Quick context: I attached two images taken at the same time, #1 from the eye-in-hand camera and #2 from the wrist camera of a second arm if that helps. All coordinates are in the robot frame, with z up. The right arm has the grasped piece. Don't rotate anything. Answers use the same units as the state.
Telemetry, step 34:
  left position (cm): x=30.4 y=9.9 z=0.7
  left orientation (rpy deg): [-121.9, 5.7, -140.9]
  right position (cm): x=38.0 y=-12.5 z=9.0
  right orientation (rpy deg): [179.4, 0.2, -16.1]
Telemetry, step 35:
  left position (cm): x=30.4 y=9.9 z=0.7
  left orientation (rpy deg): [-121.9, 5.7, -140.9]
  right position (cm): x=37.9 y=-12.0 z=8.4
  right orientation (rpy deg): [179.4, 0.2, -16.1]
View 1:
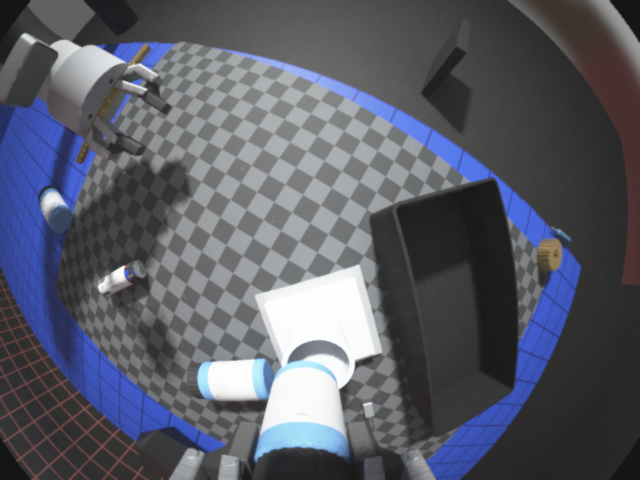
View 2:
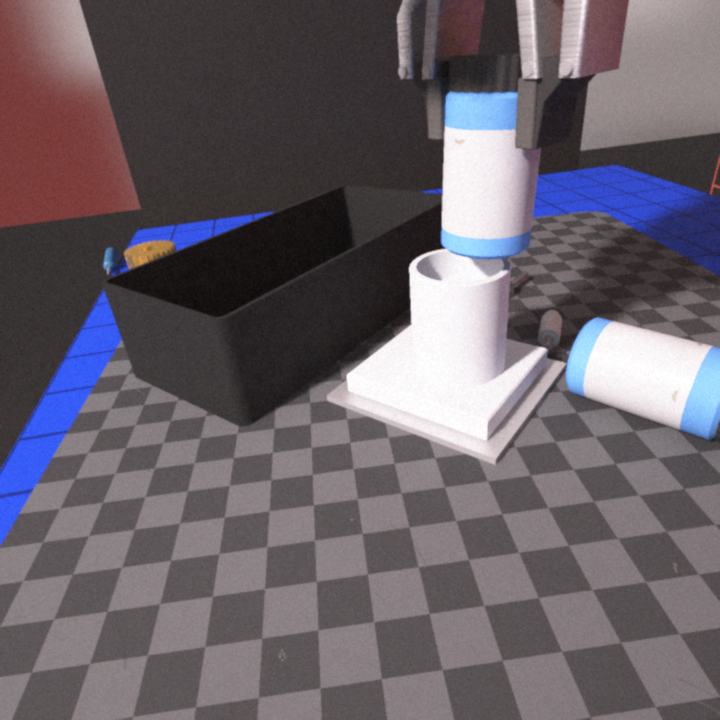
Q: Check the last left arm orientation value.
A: [-121.9, 5.7, -140.9]
